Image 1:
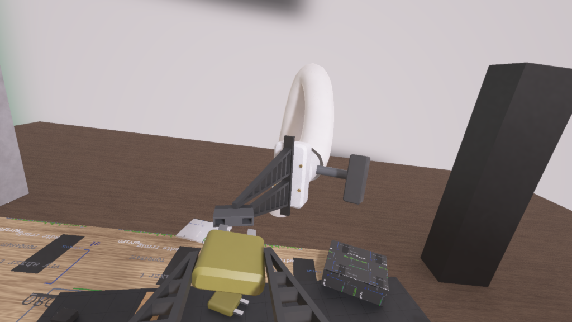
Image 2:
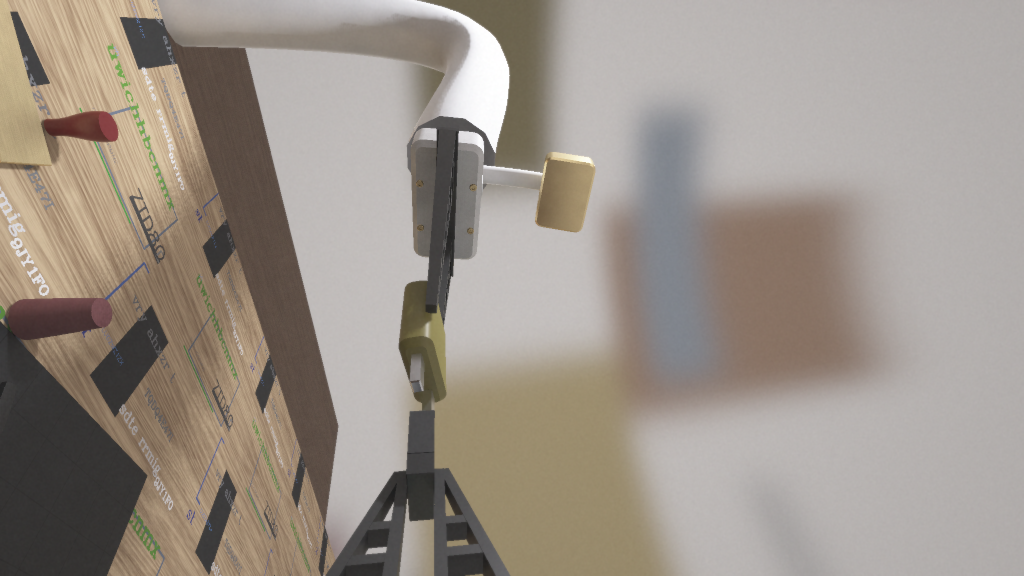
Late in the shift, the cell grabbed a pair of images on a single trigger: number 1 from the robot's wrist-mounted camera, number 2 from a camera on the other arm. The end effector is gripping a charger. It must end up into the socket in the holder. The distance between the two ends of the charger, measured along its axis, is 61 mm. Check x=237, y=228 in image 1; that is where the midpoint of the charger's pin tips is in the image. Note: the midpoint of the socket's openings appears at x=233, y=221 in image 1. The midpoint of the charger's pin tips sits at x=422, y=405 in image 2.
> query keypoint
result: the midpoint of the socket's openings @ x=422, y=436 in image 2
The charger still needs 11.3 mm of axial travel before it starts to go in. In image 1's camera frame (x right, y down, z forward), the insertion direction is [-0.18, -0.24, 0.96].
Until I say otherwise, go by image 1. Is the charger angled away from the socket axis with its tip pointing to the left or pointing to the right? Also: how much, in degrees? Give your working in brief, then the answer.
Tip at x=237, y=228
50 mm back along its center line: x=230, y=271
If it were straight, that would be at x=236, y=271
The difference has a component of 6.1 px to the left
At about 1.74 px/mm, that's 6.1 / 1.74 = 3.5 mm
Its tail end leans asin(3.5 / 50) = 4° that way, so its tip points to the right
Answer: right, 4°

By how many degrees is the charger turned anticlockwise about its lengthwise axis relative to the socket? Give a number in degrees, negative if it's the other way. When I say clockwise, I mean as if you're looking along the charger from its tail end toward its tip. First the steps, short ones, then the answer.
Across its tip, its midline runs from x=219, y=225 to x=255, y=231
Matched to the socket, that would run from x=219, y=229 to x=255, y=228
So it's rolled about 11° clockwise
Answer: -11

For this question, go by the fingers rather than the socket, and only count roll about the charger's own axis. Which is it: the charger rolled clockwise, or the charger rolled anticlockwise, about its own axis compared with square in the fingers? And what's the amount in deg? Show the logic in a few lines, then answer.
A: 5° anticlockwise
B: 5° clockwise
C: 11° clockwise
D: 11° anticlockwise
Across its tip, its midline runs from x=219, y=225 to x=255, y=231
Square in the fingers, that would run from x=219, y=229 to x=255, y=228
So it's rolled about 11° clockwise
Answer: C

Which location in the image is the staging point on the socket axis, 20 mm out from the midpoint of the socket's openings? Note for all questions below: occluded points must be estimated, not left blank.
x=232, y=234

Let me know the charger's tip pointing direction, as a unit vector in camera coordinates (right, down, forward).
[-0.11, -0.23, 0.97]

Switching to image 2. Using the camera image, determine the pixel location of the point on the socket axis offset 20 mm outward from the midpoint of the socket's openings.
x=424, y=393

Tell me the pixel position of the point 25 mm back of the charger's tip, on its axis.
x=424, y=360

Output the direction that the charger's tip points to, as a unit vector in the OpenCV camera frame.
[0.13, 0.58, -0.81]

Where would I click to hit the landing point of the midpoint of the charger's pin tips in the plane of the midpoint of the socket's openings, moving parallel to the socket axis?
x=421, y=431

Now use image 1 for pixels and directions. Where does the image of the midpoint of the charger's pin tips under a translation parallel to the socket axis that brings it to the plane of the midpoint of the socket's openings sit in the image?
x=237, y=222

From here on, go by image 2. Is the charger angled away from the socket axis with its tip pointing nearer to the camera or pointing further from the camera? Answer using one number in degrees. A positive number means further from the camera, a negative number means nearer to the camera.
-4

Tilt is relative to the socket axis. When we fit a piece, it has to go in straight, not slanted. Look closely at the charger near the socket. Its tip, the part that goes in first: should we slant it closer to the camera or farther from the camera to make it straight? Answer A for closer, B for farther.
B
